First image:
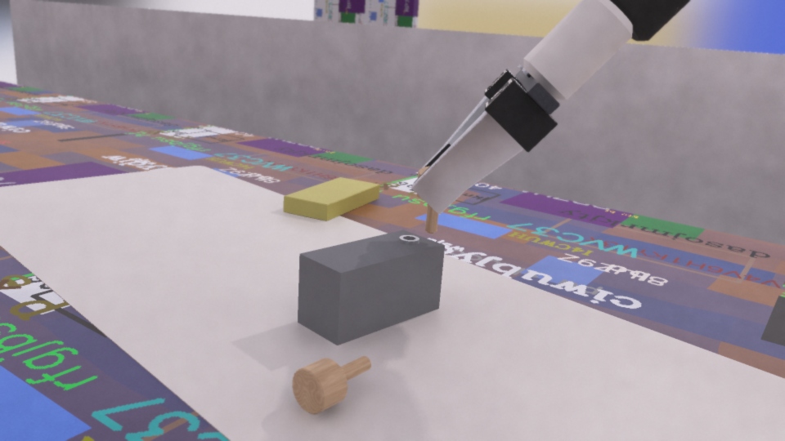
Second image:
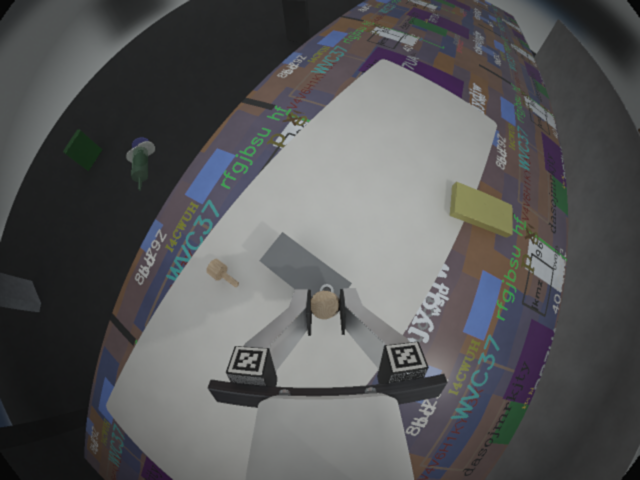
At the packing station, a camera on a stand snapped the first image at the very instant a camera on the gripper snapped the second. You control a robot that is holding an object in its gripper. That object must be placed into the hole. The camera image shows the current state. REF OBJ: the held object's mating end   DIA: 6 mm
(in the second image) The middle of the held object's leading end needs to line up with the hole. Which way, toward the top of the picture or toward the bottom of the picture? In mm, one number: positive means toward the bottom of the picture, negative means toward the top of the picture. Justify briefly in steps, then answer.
Leading end at [332, 304], hole at [326, 290]
Gap along the axis ≈ 3.5 mm
Pushed straight in, it lands at [332, 304]
Its miss has a component of 13.7 px toward the bottom of the picture
Scale that way ≈ 1.31 px/mm
Offset = 13.7 / 1.31 = 10.5 mm
Answer: -10.5

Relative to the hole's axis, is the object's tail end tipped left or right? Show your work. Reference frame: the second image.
Leading end at [332, 304]
30 mm back along its center line: [324, 305]
If it were straight, that would be at [333, 304]
The difference has a component of 8.7 px left
At about 1.62 px/mm, that's 8.7 / 1.62 = 5.4 mm
Its tail end leans asin(5.4 / 30) = 10° that way, so its leading end points right
Answer: left

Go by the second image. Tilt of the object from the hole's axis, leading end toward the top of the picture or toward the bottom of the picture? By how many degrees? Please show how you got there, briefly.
Leading end at [332, 304]
30 mm back along its center line: [324, 305]
If it were straight, that would be at [333, 304]
The difference has a component of 0.5 px toward the bottom of the picture
At about 1.6 px/mm, that's 0.5 / 1.6 = 0.3 mm
Its tail end leans asin(0.3 / 30) = 1° that way, so its leading end points toward the top of the picture
Answer: up, 1°
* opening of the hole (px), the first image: [409, 238]
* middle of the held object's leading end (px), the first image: [430, 231]
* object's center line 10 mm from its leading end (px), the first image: [432, 214]
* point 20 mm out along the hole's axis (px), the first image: [412, 200]
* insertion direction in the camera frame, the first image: [-0.07, 0.96, 0.28]
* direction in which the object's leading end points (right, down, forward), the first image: [-0.05, 0.89, 0.44]
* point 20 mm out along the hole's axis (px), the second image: [326, 289]
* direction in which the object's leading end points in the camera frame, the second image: [0.20, 0.26, 0.94]
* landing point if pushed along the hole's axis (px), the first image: [430, 238]
